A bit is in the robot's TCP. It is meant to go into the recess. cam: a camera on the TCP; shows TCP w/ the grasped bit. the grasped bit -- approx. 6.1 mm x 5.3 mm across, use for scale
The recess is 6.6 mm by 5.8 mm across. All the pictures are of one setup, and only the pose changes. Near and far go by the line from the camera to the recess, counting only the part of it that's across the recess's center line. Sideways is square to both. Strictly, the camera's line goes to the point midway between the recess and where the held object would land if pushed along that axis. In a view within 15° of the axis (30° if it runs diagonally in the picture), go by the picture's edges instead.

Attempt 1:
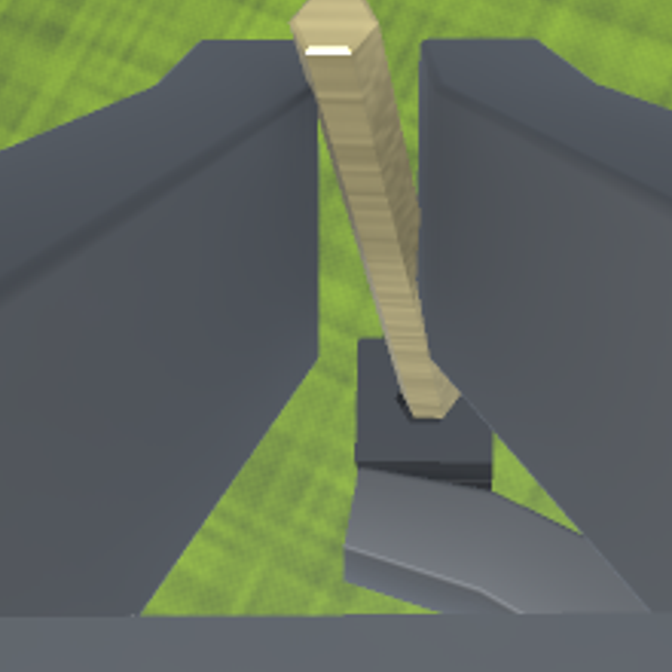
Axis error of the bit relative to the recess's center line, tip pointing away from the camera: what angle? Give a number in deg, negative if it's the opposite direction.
-6.4

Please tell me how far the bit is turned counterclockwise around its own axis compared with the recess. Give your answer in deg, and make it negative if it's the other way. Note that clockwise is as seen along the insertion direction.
-4.8

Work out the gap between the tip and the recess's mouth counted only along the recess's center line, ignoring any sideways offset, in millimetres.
16.4

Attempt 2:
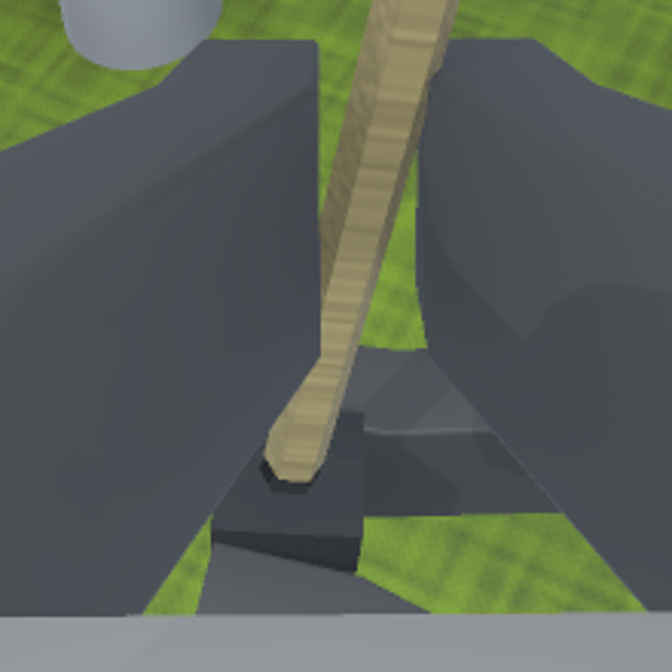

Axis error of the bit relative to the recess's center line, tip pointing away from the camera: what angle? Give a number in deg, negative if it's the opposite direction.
-4.2

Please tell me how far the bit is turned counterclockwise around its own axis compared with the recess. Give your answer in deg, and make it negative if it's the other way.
1.9

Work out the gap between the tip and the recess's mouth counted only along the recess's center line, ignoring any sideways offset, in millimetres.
8.4

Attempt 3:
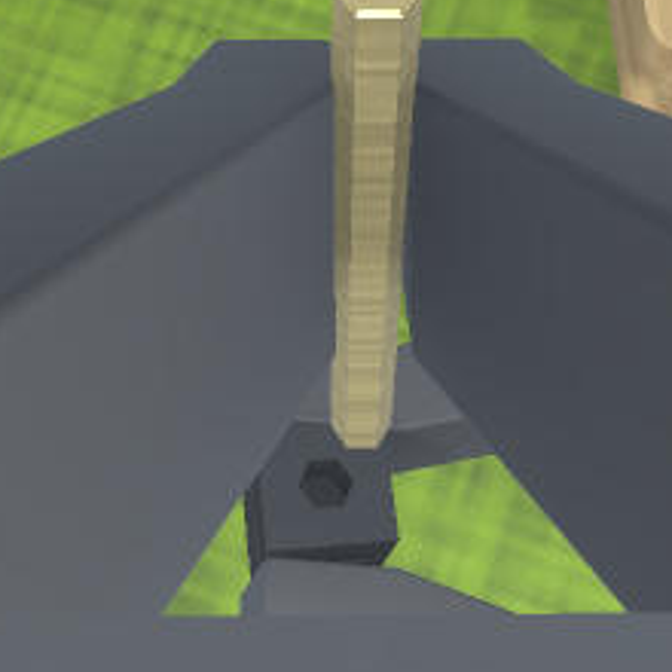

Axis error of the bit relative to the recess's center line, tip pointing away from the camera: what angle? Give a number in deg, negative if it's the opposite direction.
-5.1

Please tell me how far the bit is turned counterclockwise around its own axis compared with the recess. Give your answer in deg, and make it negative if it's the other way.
-6.9

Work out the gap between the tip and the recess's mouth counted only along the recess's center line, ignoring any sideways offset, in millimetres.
25.9

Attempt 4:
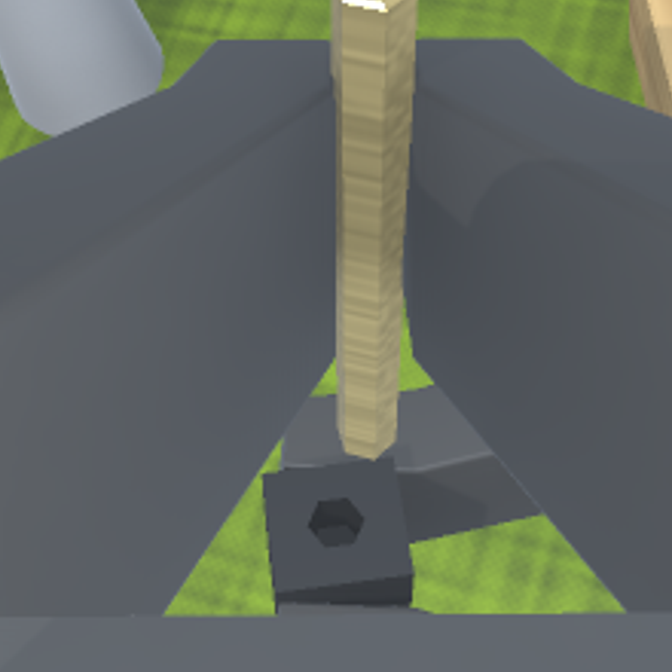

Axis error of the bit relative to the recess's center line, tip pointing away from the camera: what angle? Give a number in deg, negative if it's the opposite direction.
0.2

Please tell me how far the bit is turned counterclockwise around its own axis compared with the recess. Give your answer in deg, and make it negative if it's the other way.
-23.9

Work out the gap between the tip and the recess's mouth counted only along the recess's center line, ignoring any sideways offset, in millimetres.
22.9

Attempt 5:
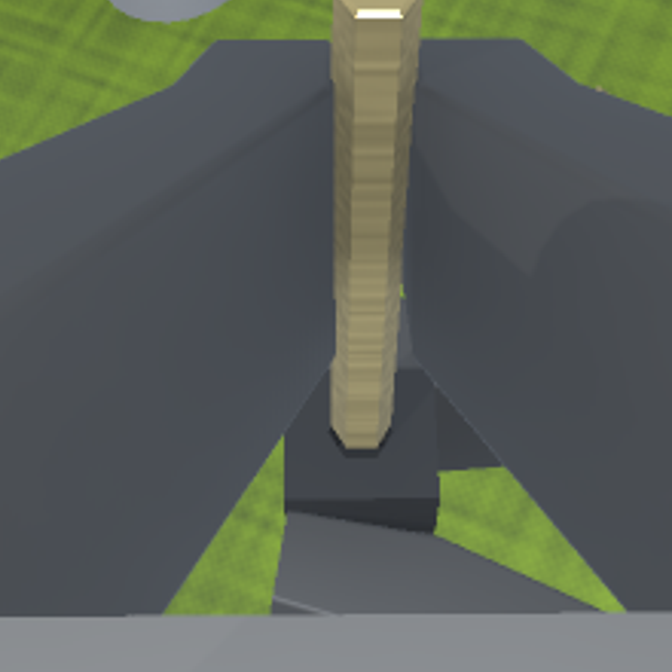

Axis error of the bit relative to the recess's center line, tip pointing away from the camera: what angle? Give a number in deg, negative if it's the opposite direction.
0.0

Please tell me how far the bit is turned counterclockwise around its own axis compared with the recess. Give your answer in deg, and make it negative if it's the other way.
0.0

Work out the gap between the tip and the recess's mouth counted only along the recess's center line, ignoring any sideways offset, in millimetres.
1.4

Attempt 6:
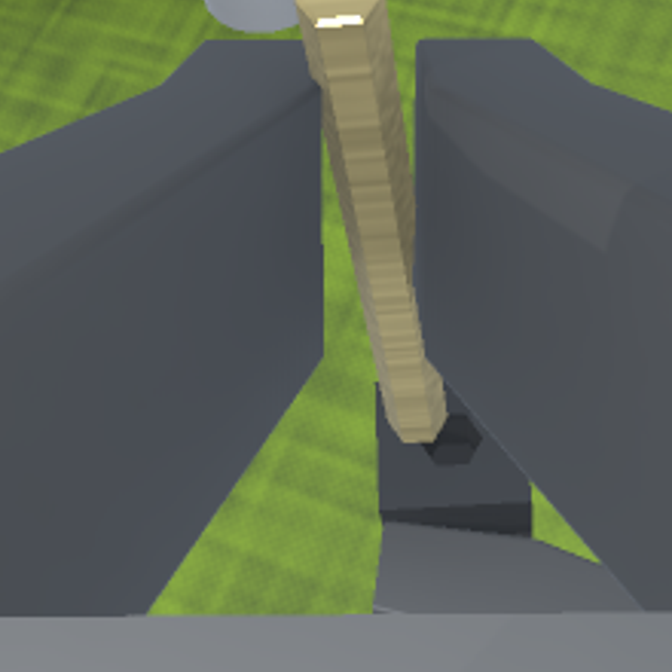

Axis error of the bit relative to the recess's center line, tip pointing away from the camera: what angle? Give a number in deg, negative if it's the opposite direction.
0.0

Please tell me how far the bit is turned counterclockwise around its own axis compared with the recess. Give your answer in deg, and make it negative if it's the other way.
0.0

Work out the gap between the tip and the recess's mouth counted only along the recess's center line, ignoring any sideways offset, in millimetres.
4.9

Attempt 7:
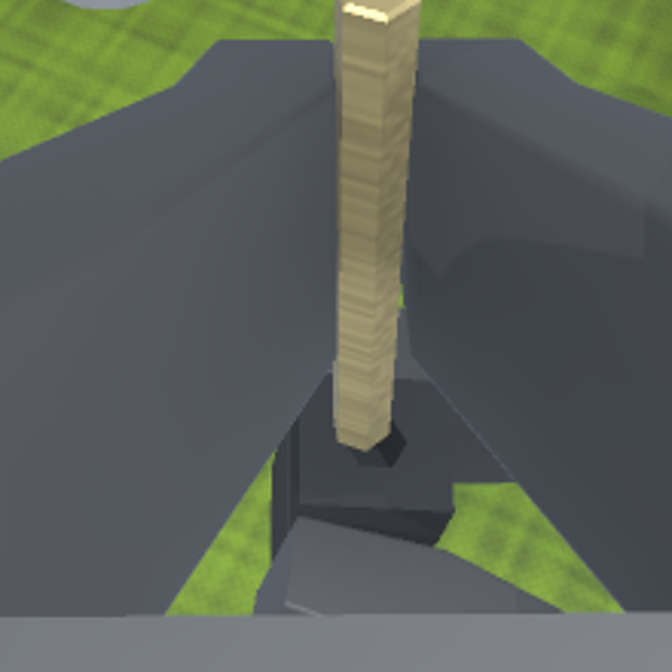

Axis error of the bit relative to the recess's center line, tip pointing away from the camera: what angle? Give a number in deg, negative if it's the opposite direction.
3.7

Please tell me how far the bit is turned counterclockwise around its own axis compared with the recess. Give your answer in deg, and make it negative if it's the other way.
-21.5

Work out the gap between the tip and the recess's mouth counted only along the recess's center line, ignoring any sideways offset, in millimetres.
0.5

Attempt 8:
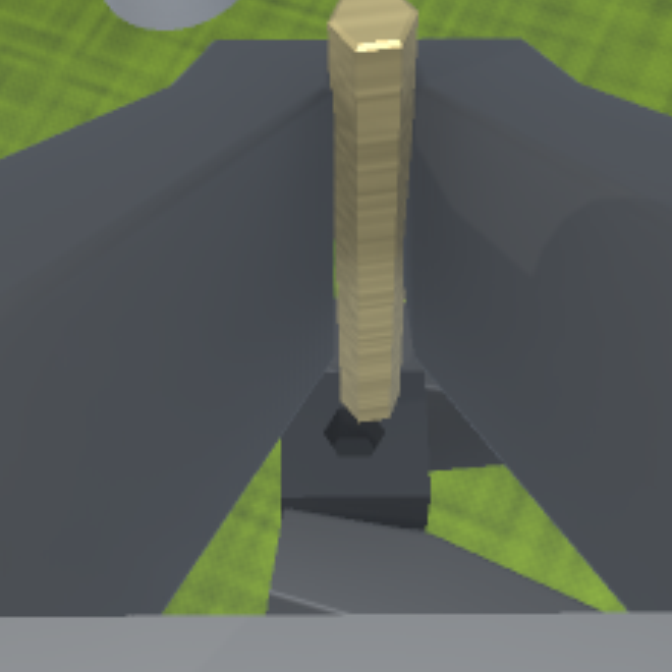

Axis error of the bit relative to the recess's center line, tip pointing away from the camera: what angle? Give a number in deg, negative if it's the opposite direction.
4.9

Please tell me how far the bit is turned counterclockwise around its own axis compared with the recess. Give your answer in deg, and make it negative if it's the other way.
7.6

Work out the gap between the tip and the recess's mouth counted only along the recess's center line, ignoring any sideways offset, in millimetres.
6.4
